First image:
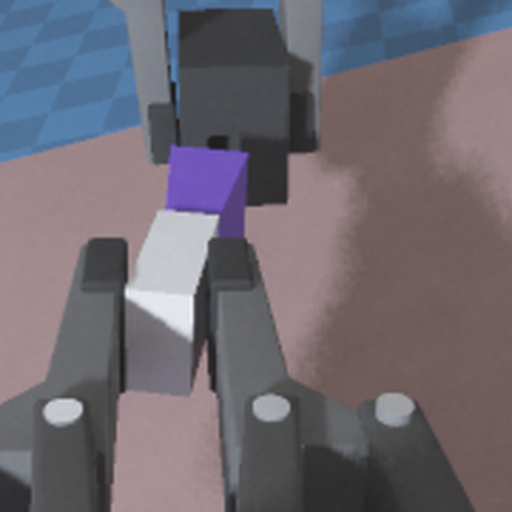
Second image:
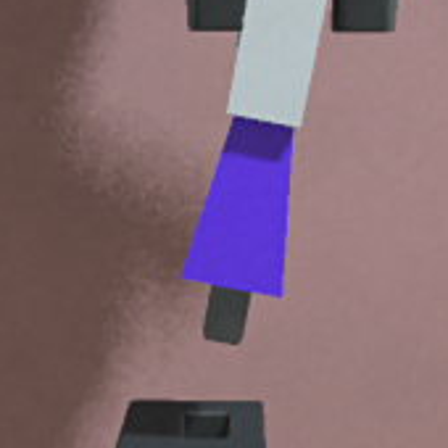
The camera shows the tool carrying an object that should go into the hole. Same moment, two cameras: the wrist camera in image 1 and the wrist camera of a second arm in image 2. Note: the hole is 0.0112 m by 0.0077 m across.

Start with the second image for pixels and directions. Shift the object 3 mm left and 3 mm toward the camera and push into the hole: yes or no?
No. That move goes the wrong way. Swing the object's rear end 10 deg left, pivoting on its leading end. Twist it 2 deg counterclockwise, as seen from its rear end. Shift the object 3 mm left and 3 mm away from the camera. Then slide it straight in.
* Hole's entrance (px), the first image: x=225, y=159
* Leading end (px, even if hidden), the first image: x=215, y=177
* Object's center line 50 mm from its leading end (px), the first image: x=171, y=304
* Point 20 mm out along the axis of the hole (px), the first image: x=230, y=199
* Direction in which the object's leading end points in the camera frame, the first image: [0.13, -0.36, 0.92]
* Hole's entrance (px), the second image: x=205, y=424
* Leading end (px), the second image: x=222, y=334
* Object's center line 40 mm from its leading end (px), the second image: x=272, y=78
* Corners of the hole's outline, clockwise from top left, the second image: x=184, y=411, x=229, y=412, x=228, y=437, x=180, y=437
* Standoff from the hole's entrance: 17 mm
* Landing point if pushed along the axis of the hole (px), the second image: x=222, y=432
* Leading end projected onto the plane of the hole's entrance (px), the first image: x=212, y=145
